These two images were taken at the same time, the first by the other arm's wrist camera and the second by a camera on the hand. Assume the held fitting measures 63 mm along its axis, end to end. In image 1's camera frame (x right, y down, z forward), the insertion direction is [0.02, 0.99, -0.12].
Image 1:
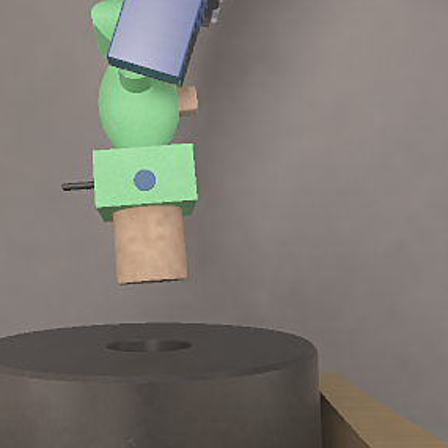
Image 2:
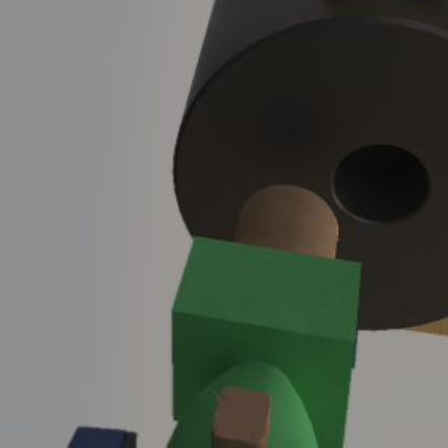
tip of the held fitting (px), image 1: [152, 281]
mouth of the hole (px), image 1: [149, 344]
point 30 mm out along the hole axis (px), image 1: [146, 184]
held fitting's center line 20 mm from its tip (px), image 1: [145, 189]
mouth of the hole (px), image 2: [380, 185]
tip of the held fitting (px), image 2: [289, 221]
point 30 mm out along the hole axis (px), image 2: [392, 341]
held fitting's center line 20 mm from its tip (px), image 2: [267, 336]
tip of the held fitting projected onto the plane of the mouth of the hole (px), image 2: [292, 174]
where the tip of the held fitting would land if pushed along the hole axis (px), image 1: [153, 333]

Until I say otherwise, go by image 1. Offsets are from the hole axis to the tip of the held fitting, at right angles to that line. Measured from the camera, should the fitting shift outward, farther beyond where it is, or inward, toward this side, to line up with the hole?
Inward

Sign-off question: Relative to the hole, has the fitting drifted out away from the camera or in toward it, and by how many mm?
Out away from the camera, 14.6 mm

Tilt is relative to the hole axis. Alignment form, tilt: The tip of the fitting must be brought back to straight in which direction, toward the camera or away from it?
The tip must be brought back 5° away from the camera.

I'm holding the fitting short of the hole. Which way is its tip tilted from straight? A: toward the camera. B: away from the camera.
A

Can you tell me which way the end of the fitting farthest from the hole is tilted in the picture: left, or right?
Left
